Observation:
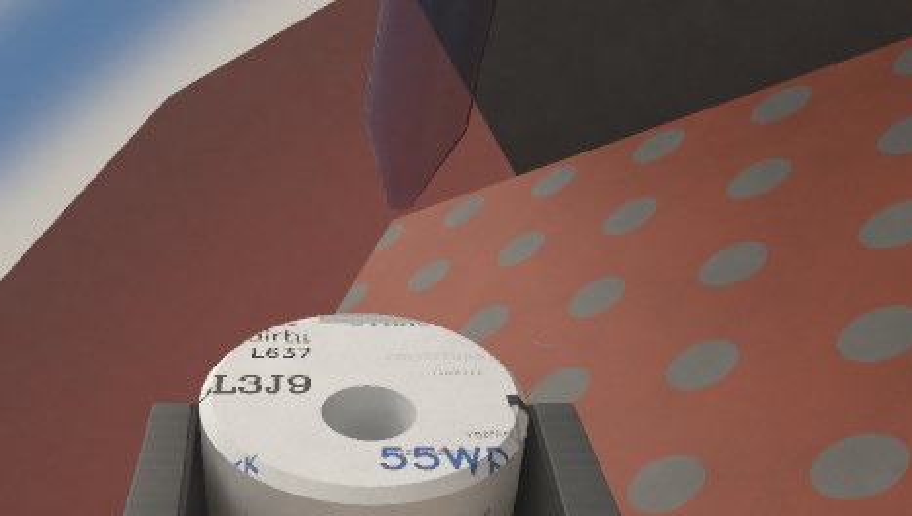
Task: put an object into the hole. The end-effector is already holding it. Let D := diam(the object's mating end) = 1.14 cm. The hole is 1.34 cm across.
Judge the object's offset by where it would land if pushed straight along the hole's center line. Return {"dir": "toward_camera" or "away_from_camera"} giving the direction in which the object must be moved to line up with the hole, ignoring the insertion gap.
{"dir": "away_from_camera"}
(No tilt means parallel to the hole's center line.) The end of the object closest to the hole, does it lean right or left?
It leans left.
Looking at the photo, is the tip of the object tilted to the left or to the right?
To the left.
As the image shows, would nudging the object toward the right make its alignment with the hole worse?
Yes
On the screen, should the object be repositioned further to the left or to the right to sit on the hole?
It should be repositioned further to the left.
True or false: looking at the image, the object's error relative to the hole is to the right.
True
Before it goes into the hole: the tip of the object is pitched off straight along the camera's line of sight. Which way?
Away from the lens
